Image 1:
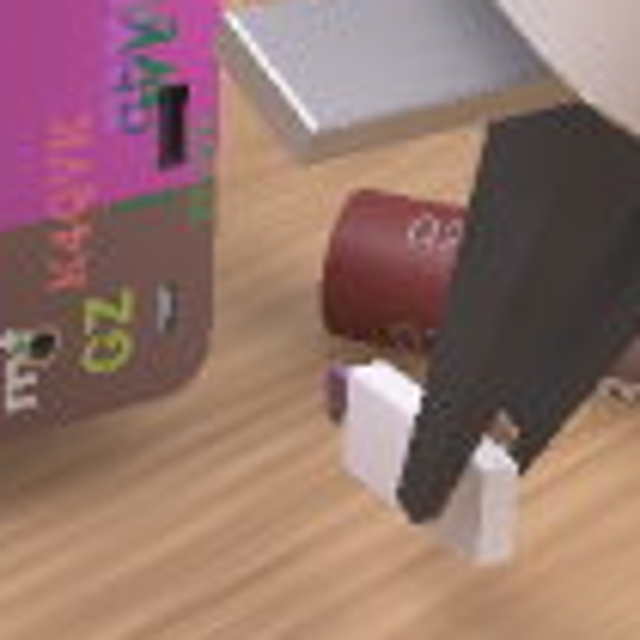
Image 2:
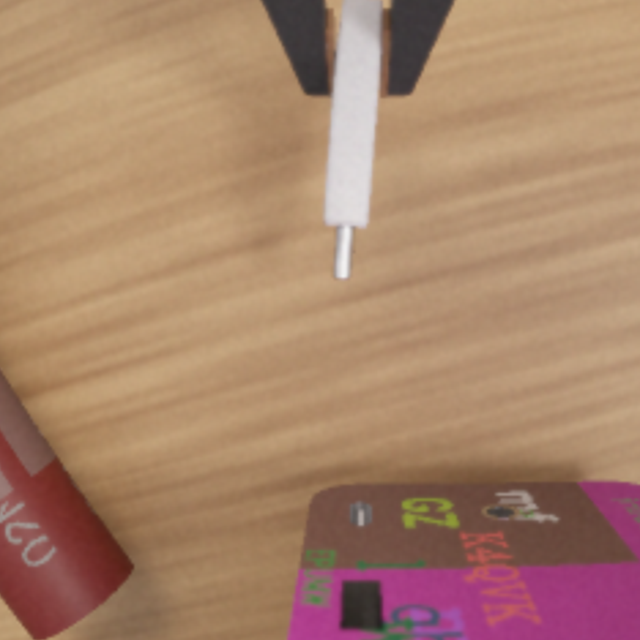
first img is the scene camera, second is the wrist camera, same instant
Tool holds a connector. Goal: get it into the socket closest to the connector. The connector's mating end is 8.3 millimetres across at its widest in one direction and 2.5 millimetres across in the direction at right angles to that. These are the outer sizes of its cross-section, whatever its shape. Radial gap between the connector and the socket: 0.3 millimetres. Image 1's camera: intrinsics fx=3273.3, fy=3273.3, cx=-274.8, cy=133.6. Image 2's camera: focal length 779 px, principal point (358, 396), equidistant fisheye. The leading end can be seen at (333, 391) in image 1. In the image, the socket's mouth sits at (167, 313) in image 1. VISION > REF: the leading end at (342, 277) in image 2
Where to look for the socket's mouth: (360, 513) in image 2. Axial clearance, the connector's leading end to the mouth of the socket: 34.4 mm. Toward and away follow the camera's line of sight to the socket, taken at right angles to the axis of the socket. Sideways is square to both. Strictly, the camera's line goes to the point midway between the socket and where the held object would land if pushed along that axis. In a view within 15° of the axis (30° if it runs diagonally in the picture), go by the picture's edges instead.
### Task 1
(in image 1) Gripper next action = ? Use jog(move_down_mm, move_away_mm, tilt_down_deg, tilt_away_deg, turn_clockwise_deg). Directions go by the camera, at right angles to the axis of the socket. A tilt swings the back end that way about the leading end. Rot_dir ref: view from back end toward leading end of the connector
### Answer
jog(3.3, -0.6, -3, 3, 0)
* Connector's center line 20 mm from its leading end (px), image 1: (420, 457)
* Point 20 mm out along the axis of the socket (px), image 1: (251, 368)
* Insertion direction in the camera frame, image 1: [-0.46, -0.33, 0.83]
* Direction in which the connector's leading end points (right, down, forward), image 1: [-0.39, -0.35, 0.85]
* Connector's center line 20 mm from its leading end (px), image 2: (353, 129)
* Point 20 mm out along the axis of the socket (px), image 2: (361, 379)
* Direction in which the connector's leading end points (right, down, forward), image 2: [-0.08, 0.97, 0.22]
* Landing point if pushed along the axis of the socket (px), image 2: (343, 519)
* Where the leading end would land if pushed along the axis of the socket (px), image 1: (182, 295)

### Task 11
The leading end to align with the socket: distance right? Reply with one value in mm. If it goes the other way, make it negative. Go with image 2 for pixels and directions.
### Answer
2.6
